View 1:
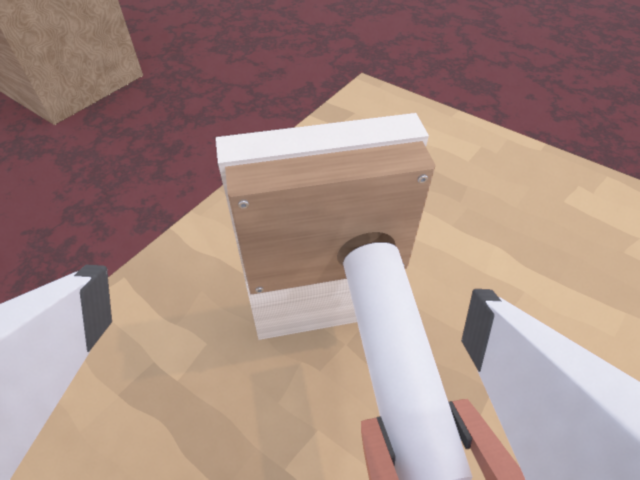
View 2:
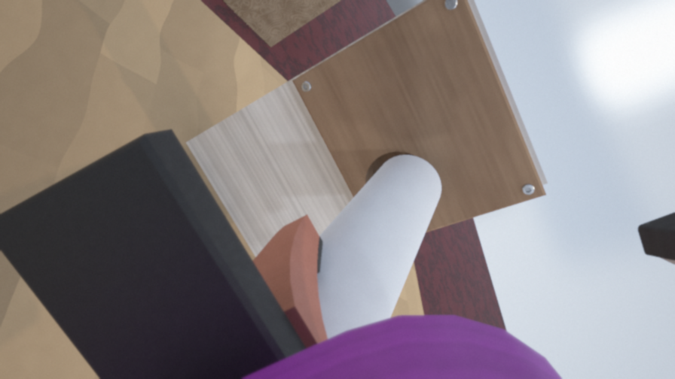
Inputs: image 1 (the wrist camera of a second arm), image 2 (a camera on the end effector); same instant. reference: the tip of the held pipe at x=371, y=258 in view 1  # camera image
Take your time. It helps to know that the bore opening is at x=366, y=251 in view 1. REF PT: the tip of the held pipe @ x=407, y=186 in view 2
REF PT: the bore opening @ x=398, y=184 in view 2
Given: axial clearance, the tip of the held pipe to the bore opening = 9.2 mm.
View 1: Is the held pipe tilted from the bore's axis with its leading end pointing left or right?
Right
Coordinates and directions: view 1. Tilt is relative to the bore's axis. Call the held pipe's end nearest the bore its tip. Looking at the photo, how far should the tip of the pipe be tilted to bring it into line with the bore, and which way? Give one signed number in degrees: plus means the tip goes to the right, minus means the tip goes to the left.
-3°
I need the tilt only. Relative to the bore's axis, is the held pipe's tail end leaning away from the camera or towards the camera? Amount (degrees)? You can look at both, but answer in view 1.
Away, 4°
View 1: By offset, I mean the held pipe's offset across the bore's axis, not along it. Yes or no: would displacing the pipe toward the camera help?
No
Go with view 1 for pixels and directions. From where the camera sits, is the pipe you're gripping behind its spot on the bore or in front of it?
In front
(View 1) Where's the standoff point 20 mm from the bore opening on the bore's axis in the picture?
x=376, y=283
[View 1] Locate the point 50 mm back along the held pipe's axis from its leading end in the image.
x=398, y=355
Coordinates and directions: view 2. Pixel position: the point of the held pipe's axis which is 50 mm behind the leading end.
x=370, y=245
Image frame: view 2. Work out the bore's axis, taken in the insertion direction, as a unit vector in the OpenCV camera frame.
[0.31, -0.37, 0.88]
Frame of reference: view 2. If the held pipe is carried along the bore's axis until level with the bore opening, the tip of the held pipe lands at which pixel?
x=410, y=178
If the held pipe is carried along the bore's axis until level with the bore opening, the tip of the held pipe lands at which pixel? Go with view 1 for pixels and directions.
x=366, y=244
